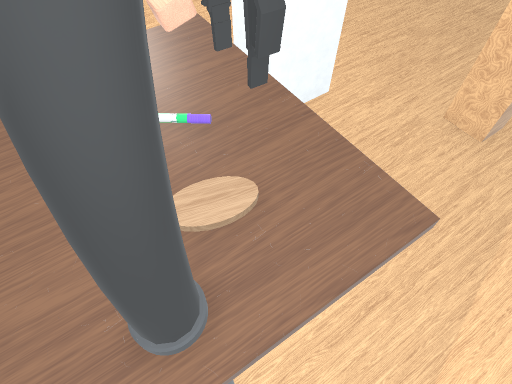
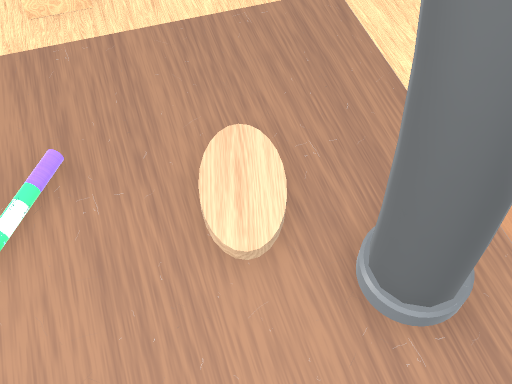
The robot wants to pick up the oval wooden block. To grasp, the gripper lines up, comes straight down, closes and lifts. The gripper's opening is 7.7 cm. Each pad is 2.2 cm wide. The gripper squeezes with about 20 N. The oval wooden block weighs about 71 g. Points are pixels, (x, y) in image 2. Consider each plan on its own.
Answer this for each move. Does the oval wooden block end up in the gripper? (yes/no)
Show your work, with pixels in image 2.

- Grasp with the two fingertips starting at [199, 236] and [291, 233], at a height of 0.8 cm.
Way in: clear.
The fingers overlap it by 0.6 cm from their tips.
Width at the pads: 6.2 cm
Once gripped, the pads press on it about 25° from head-on.
Weight: about 71 g
Center of mass: [242, 187], 4.9 cm horizontally from the middle of where it's gripped
The pads can hold that.
Answer: yes

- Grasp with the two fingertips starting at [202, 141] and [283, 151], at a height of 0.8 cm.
Way in: clear.
The fingers overlap it by 0.6 cm from their tips.
Width at the pads: 6.6 cm
Once gripped, the pads press on it about 20° from head-on.
Weight: about 71 g
Center of mass: [242, 187], 4.6 cm horizontally from the middle of where it's gripped
The pads can hold that.
Answer: yes
